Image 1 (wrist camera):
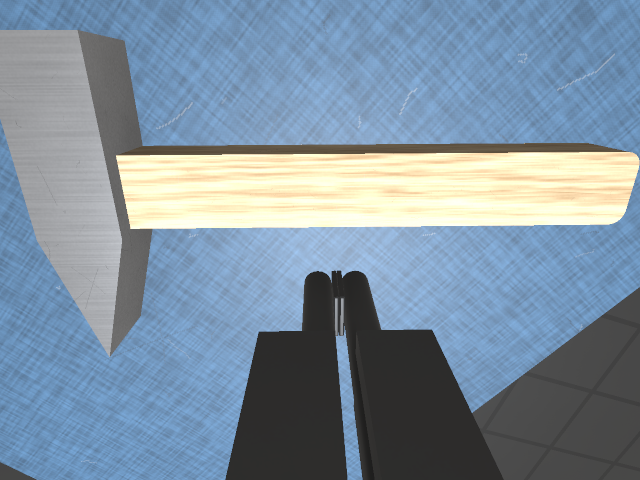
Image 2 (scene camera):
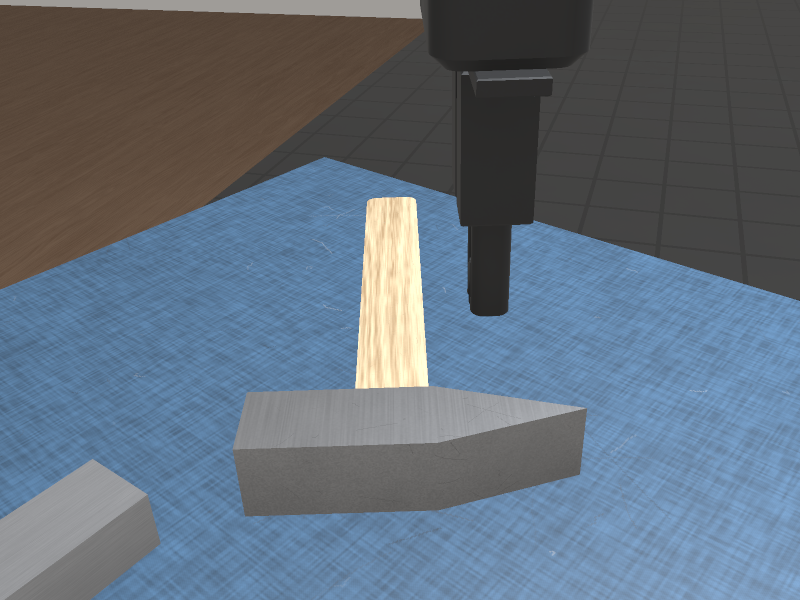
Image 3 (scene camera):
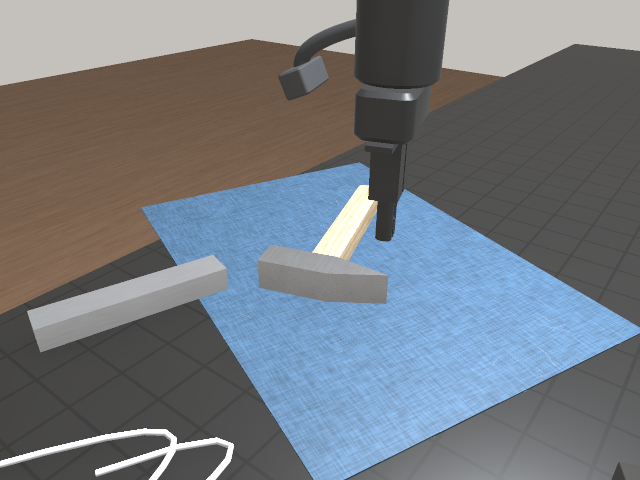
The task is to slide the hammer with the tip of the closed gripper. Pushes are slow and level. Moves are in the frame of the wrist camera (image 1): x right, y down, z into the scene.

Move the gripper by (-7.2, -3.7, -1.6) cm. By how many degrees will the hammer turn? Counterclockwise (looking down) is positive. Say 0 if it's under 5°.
16
